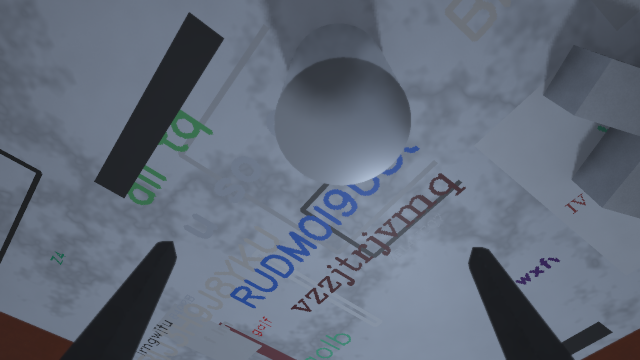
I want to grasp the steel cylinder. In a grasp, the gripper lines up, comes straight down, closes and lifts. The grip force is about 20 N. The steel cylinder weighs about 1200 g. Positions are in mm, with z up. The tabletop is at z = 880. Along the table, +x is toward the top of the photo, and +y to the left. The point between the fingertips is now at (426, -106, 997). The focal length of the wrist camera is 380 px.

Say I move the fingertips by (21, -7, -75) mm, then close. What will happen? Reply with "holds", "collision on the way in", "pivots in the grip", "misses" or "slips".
holds

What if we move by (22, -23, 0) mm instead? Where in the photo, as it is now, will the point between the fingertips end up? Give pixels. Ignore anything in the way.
(406, 191)

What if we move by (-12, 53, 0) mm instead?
(159, 278)
